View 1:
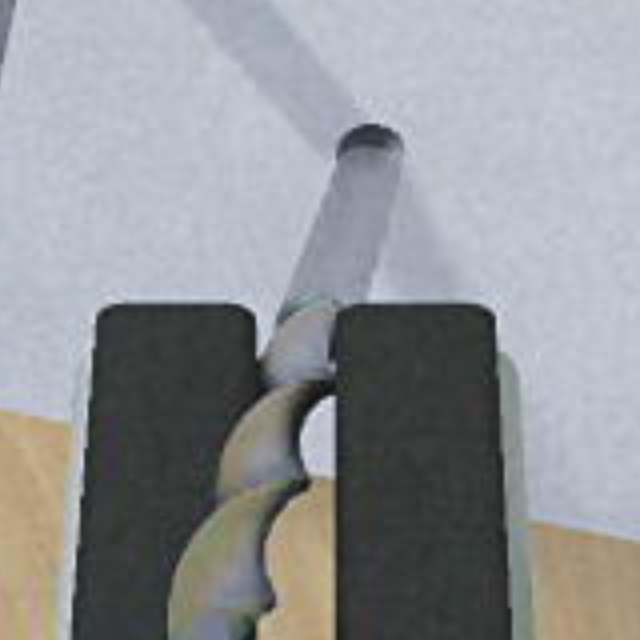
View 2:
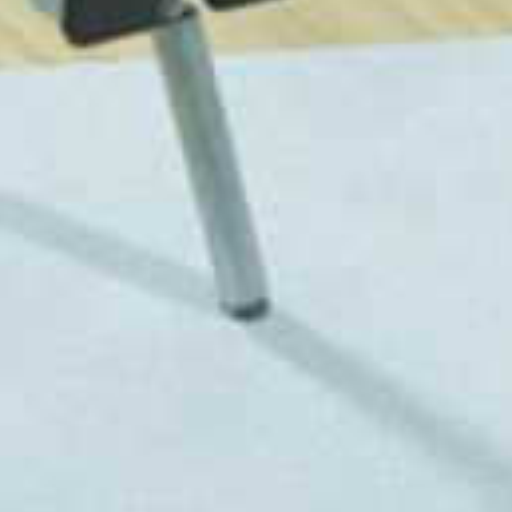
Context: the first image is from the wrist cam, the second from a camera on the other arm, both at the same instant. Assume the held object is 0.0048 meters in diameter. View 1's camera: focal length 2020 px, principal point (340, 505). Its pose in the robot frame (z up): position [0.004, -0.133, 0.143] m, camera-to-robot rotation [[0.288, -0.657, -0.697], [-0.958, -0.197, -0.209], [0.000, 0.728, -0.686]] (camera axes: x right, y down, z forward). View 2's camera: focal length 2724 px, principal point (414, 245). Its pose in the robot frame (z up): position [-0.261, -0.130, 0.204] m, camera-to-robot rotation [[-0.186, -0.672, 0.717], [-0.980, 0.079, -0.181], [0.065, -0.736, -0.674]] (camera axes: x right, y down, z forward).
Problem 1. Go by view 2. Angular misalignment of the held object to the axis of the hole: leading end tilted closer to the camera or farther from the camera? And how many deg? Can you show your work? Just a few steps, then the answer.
If it were straight, the held object would be seen about 46° from end-on
It's seen about 62° from end-on
Its rear end leans 62 - 46 = 16° farther from the camera, so its leading end points closer to the camera
So: closer, 16 deg
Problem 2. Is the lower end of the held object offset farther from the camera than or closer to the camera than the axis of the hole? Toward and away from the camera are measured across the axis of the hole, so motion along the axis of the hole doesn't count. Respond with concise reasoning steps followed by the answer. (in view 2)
View 2: leading end at (246, 296), hole at (245, 303)
View 1: leading end at (367, 176), hole at (371, 153)
Let g be the gap along the axis, d the offset away from view 2's camera, and s the offset to the right in view 2
s ≈ 0.1 mm
In view 2 it looks 0.7 mm out along the axis: 0.72 g + 0.69 d = 0.7
In view 1 it looks 1.6 mm out along the axis: 0.6 g - 0.71 d + 0.37 s = 1.6
Solving: g = 1.7 mm, d = -0.8 mm
So: closer
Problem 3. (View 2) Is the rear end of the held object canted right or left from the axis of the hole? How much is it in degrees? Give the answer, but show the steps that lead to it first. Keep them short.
Leading end at (246, 296)
30 mm back along its center line: (169, 4)
If it were straight, that would be at (255, 42)
The difference has a component of 87.6 px left
At about 11.56 px/mm, that's 87.6 / 11.56 = 7.6 mm
Its rear end leans asin(7.6 / 30) = 15° that way, so its leading end points right
So: left, 15 deg
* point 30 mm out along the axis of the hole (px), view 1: (376, 454)
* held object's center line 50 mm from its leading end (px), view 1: (259, 491)
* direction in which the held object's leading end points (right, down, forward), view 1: [0.12, -0.45, 0.89]
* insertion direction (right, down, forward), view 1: [0.00, -0.73, 0.69]
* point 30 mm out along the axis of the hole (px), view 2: (253, 52)
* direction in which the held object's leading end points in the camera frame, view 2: [0.20, 0.87, 0.46]
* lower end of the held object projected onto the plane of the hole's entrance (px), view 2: (246, 309)
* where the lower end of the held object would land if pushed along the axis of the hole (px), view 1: (367, 161)
